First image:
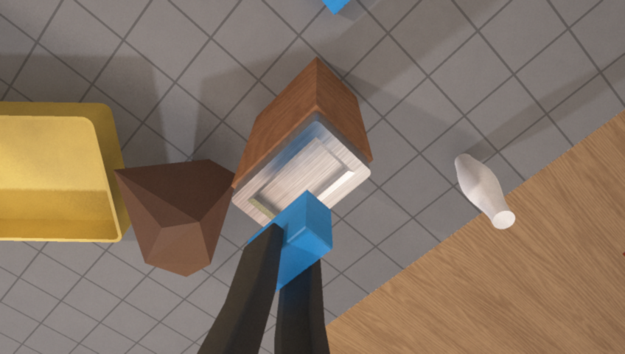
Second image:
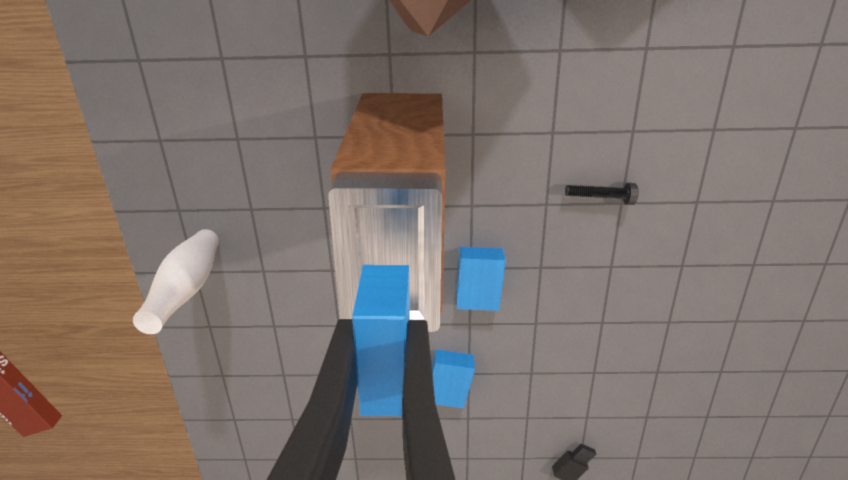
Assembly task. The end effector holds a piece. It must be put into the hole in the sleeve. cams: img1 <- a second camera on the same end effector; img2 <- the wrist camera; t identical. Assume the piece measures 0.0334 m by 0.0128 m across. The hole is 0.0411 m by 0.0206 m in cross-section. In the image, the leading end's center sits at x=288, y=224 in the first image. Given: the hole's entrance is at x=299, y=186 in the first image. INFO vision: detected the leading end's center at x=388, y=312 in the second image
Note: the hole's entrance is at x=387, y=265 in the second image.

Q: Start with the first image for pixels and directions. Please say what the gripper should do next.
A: Move the piece 3.2 mm to the right. Then guide it straight in.
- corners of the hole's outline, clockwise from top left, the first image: x=252, y=200, x=315, y=142, x=348, y=173, x=285, y=226
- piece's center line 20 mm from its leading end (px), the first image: x=285, y=257
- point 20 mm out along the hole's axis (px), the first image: x=297, y=211
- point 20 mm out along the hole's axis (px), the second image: x=383, y=299
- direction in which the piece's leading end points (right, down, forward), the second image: [0.02, -0.49, 0.87]
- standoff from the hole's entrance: 29.6 mm
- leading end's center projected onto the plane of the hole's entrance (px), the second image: x=394, y=259
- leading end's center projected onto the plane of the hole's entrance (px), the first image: x=292, y=186
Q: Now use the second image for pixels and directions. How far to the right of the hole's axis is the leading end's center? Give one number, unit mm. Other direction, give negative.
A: +2.0
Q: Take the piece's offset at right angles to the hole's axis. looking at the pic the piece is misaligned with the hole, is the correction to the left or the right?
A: to the left
